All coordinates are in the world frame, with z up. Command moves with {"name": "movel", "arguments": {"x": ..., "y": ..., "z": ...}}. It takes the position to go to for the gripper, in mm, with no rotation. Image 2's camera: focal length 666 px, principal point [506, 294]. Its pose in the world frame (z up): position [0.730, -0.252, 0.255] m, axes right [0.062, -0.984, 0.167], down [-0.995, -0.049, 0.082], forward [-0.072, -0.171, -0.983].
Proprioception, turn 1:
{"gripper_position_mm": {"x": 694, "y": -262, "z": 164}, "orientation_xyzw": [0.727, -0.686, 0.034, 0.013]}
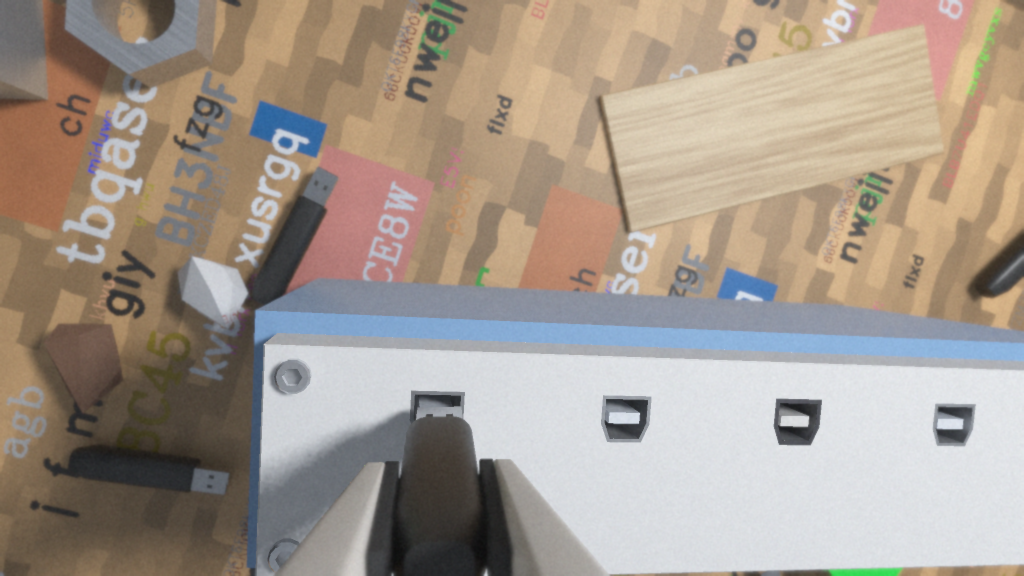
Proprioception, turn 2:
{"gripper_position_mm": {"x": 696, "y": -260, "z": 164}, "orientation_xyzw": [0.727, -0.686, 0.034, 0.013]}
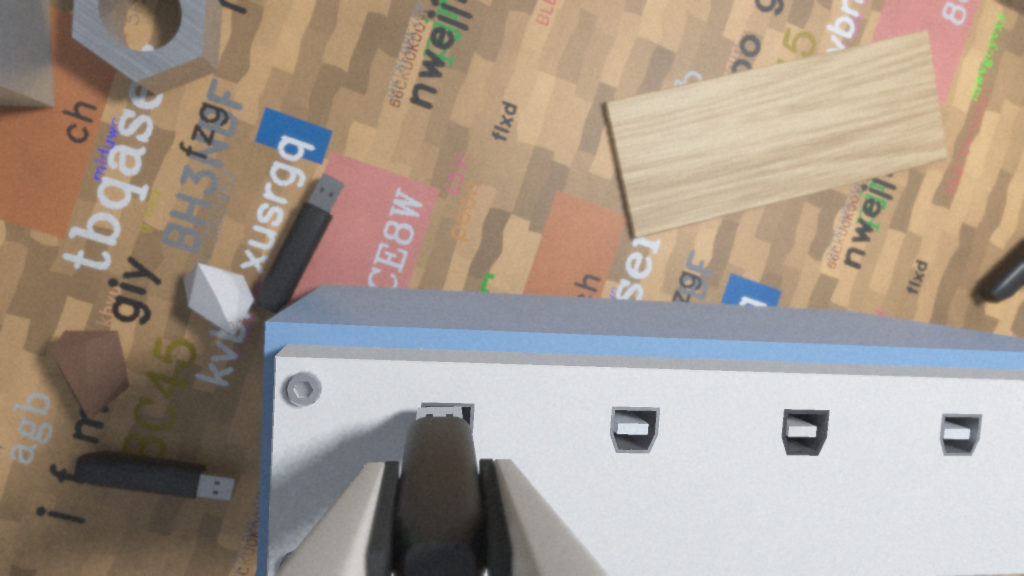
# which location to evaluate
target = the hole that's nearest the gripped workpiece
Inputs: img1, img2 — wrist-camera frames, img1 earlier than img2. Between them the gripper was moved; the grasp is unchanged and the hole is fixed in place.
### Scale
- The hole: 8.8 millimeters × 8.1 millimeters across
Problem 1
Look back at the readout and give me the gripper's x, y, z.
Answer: {"x": 696, "y": -260, "z": 164}
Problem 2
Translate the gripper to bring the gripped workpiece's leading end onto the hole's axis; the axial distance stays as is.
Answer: {"name": "movel", "arguments": {"x": 695, "y": -262, "z": 164}}
